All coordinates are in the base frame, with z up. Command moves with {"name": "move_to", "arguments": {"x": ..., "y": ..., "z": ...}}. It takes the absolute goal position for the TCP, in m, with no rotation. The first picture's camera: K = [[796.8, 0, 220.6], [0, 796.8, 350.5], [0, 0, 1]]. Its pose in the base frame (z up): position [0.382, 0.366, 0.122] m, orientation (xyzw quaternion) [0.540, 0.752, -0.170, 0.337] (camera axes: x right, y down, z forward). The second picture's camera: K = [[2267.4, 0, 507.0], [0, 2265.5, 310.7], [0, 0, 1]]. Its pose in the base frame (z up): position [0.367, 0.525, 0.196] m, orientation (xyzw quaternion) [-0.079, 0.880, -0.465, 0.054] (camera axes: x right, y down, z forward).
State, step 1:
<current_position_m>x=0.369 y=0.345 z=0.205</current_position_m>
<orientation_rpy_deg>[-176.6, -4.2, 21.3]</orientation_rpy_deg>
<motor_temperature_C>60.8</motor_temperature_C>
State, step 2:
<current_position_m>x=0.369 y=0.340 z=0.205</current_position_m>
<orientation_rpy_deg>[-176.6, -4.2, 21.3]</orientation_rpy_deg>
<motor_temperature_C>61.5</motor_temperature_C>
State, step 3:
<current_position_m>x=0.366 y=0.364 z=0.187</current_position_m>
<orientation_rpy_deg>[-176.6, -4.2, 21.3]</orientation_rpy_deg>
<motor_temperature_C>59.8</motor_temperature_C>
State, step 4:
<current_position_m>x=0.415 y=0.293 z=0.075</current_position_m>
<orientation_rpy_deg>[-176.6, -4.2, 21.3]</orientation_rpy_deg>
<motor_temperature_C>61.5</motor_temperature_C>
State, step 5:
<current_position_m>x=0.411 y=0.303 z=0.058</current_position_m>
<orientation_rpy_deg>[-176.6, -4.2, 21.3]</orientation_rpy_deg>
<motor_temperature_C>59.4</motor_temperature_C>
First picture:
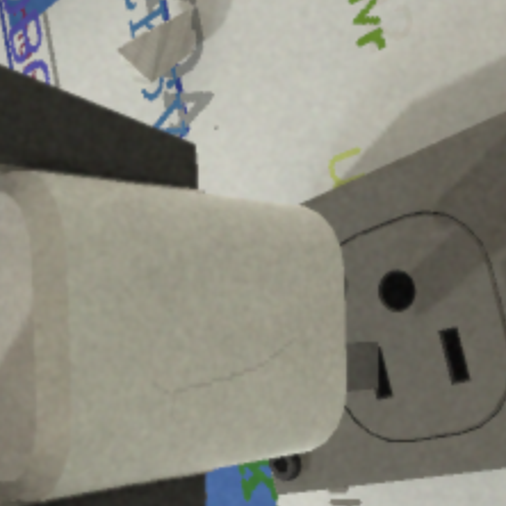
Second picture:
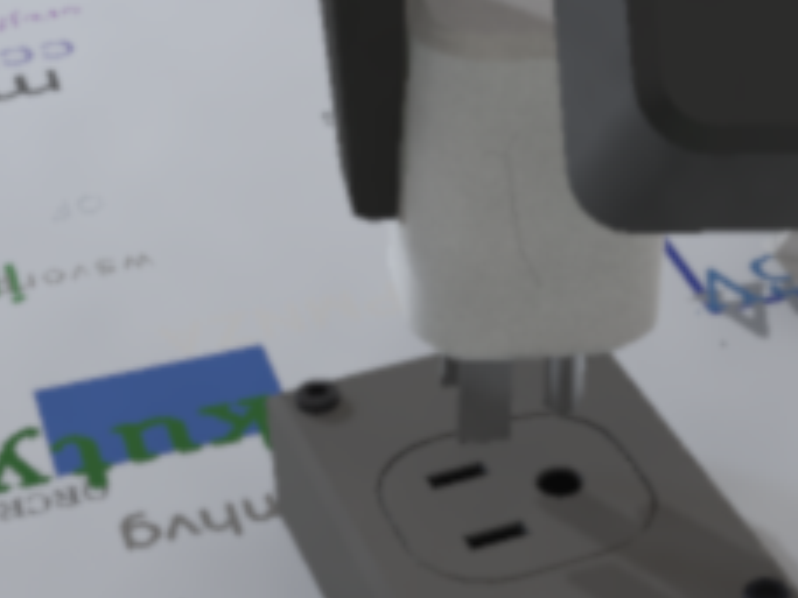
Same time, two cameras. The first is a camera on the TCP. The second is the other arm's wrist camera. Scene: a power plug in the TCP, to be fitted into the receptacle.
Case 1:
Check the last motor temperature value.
59.4 C
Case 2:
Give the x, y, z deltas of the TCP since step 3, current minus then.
x=0.045 y=-0.061 z=-0.129
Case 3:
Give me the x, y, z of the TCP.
x=0.411 y=0.303 z=0.058
